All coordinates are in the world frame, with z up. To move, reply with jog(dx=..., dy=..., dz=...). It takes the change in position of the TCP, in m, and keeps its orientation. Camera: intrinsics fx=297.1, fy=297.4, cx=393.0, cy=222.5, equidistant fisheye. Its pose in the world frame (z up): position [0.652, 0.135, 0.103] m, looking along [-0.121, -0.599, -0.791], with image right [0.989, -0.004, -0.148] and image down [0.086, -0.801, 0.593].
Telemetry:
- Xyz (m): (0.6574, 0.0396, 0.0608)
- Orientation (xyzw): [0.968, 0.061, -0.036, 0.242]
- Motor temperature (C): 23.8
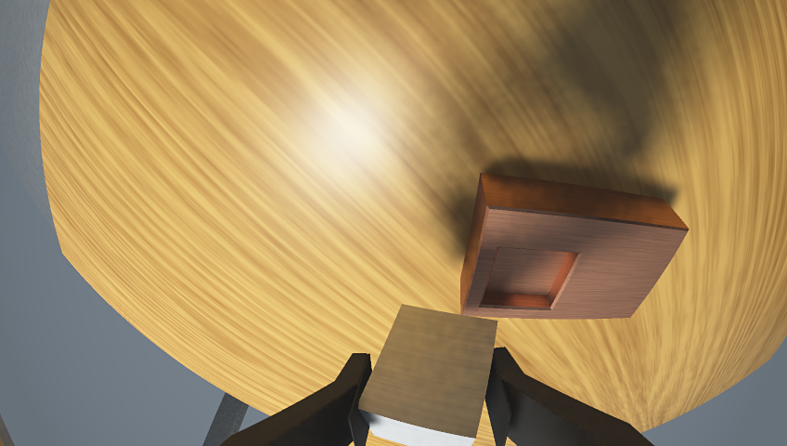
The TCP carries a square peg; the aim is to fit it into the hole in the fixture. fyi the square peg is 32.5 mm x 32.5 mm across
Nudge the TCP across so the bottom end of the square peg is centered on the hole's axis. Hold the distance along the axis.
jog(dx=0.0313, dy=0.0111, dz=0.0000)
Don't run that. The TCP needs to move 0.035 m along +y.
jog(dx=0.0000, dy=0.0350, dz=0.0000)
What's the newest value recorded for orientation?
[0.968, 0.061, -0.036, 0.242]
